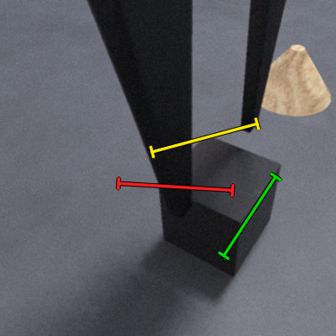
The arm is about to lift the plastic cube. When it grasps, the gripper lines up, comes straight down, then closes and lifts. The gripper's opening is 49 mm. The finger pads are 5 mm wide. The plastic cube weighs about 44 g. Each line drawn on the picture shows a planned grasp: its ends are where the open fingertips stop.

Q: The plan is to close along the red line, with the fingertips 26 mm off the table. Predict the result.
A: A finger hits the plastic cube on the way in.
